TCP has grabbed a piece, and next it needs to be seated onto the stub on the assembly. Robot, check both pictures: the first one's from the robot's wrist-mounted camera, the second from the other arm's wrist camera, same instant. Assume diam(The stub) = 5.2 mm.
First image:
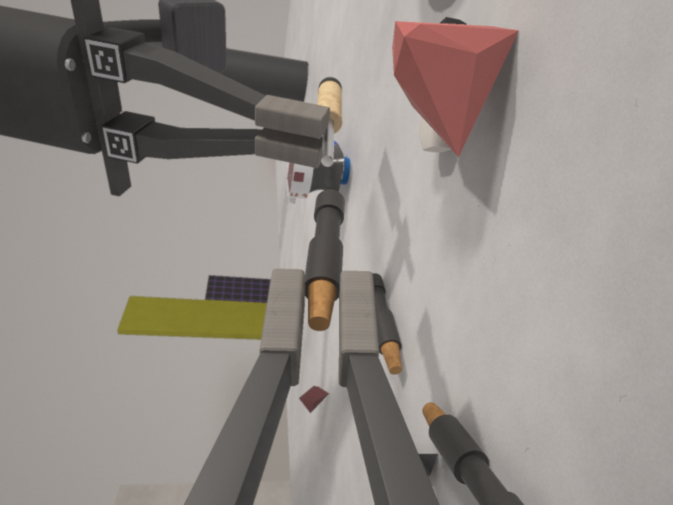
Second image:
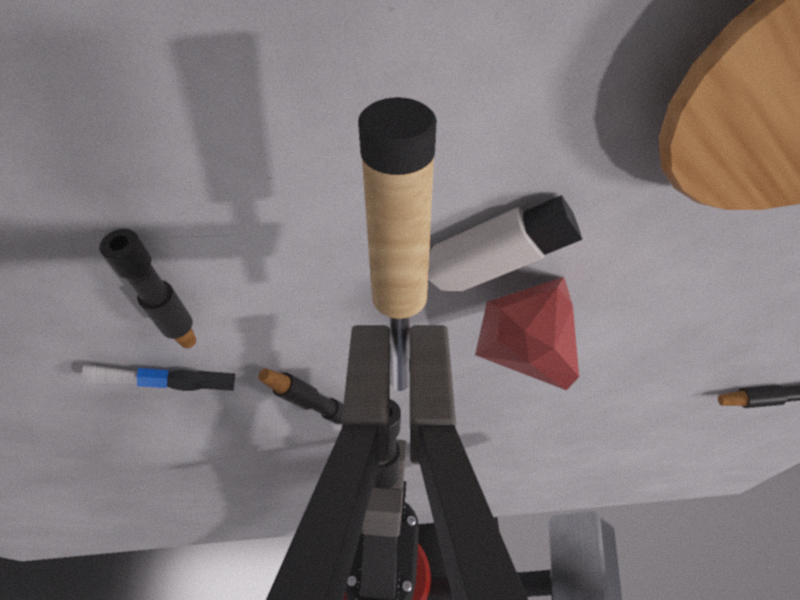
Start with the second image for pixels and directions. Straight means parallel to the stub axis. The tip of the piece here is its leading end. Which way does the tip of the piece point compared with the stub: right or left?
Right
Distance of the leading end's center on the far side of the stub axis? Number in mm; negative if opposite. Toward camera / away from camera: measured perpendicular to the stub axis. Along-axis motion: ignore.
+2
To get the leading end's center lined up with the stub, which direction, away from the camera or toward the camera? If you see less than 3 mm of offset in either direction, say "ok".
ok
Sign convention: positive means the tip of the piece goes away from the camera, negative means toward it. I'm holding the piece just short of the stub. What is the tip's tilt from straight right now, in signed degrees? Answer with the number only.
2
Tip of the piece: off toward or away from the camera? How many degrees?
Away, 2°
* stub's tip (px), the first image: (327, 161)
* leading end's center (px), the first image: (330, 201)
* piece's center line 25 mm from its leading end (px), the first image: (326, 240)
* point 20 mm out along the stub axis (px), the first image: (326, 185)
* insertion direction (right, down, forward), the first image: [0.00, -0.61, 0.79]
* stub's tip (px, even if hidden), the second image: (400, 384)
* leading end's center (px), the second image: (383, 412)
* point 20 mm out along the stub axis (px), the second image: (400, 415)
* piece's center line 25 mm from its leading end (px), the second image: (383, 446)
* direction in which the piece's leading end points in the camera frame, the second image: [0.03, -0.65, -0.76]
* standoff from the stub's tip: 22 mm
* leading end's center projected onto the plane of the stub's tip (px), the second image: (381, 377)
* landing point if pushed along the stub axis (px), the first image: (331, 173)
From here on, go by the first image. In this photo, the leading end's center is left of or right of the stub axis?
right
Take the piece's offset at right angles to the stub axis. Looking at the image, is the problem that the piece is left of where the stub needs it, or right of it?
It's right of it.
